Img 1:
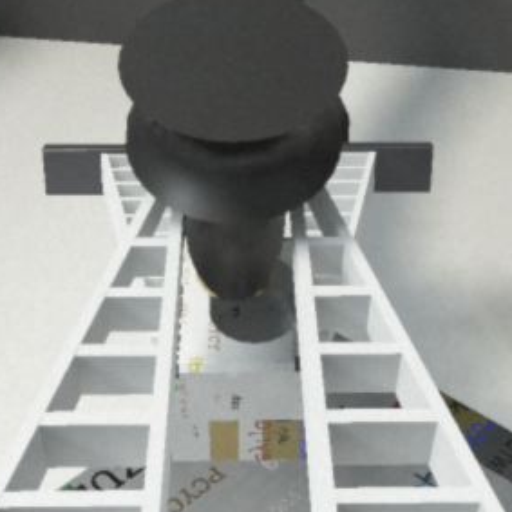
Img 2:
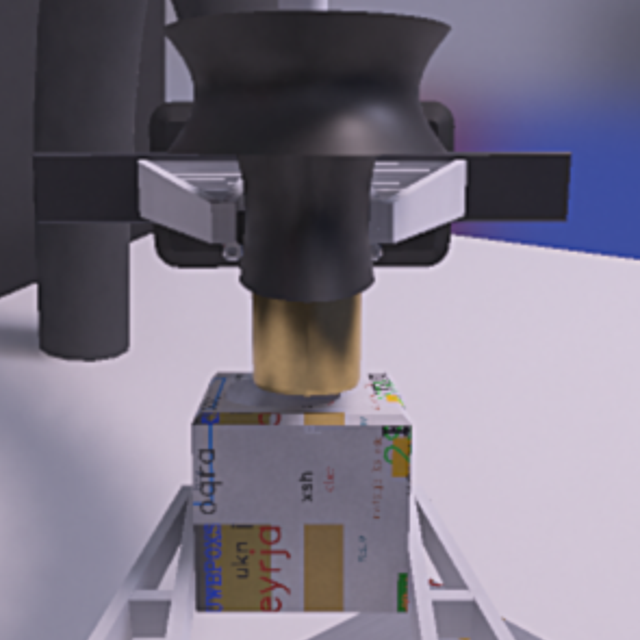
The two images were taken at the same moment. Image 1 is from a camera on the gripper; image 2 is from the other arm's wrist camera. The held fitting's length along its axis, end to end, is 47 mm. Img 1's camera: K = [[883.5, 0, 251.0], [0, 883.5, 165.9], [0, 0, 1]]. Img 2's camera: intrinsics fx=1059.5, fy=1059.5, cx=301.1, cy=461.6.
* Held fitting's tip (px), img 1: (235, 262)
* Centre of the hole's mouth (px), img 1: (253, 295)
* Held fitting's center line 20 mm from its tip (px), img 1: (234, 182)
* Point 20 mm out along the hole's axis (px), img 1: (254, 219)
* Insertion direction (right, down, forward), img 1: [0.00, 0.78, 0.62]
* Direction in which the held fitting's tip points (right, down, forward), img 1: [-0.01, 0.80, 0.59]
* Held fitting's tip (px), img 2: (306, 378)
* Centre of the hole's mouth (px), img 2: (283, 390)
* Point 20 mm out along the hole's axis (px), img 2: (282, 257)
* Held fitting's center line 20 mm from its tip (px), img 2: (306, 239)
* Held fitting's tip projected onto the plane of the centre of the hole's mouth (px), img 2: (306, 398)
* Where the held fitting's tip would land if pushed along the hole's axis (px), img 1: (235, 273)
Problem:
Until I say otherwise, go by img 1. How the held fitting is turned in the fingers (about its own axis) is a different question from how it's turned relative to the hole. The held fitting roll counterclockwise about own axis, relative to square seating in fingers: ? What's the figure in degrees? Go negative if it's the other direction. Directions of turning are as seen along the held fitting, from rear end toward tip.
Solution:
0
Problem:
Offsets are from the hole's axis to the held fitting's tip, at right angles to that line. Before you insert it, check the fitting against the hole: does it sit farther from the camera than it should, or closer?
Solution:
Farther
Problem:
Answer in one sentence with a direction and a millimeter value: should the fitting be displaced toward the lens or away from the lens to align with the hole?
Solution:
It should be displaced 6.0 mm toward the lens.
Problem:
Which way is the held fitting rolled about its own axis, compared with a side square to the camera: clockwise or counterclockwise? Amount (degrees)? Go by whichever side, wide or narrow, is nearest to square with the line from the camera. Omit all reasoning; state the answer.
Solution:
0 deg
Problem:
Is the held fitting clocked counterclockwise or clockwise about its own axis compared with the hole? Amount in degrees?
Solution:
0 deg
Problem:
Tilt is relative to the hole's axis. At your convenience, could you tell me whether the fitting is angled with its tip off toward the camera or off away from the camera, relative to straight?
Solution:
Toward
